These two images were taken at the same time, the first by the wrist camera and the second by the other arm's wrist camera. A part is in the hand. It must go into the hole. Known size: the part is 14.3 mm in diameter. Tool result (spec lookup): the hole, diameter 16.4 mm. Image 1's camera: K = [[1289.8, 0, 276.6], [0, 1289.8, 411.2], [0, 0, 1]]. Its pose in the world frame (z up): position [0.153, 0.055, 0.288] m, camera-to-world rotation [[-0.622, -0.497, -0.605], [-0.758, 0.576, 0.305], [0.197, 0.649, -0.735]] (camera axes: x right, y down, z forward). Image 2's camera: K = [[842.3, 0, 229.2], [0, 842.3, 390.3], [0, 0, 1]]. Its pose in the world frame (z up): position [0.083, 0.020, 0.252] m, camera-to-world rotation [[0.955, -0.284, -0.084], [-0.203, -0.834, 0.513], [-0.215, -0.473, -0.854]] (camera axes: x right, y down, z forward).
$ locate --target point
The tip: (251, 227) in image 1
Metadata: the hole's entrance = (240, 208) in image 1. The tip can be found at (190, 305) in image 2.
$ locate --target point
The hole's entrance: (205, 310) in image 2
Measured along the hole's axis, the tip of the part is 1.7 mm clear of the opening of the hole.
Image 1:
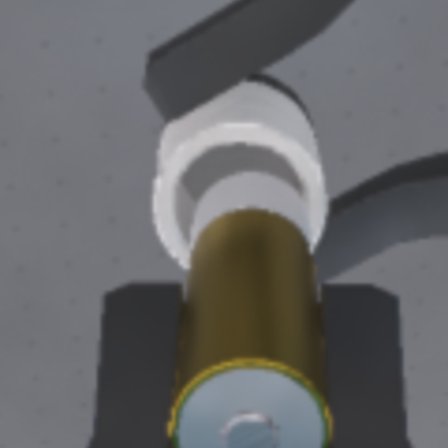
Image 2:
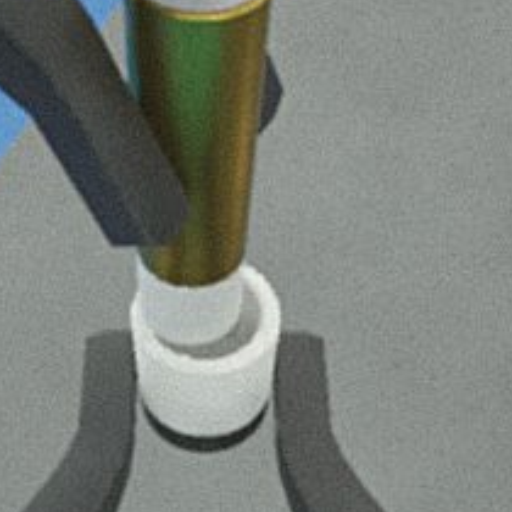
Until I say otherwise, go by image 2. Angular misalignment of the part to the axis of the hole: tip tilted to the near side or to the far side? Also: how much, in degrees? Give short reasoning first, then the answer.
Tip at (190, 305)
30 mm back along its center line: (194, 139)
If it were straight, that would be at (186, 141)
The difference has a component of 1.9 px to the far side
At about 6.15 px/mm, that's 1.9 / 6.15 = 0.3 mm
Its back end leans asin(0.3 / 30) = 1° that way, so its tip points to the near side
=> 1° to the near side

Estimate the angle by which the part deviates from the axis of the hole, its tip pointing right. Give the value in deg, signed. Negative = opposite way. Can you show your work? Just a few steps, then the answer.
Tip at (190, 305)
30 mm back along its center line: (194, 139)
If it were straight, that would be at (186, 141)
The difference has a component of 7.1 px right
At about 8.9 px/mm, that's 7.1 / 8.9 = 0.8 mm
Its back end leans asin(0.8 / 30) = 2° that way, so its tip points left
=> -2

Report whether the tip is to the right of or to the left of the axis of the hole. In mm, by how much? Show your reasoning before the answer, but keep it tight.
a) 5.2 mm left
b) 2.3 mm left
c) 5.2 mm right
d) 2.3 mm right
Tip at (190, 305), hole at (205, 310)
Gap along the axis ≈ 1.7 mm
Pushed straight in, it lands at (190, 312)
Its miss has a component of 15.6 px left
Scale that way ≈ 6.93 px/mm
Offset = 15.6 / 6.93 = 2.3 mm
=> b
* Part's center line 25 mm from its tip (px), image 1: (251, 313)
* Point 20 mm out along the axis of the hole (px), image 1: (242, 276)
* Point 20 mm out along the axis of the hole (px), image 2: (206, 212)
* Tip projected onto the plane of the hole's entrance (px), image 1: (251, 221)
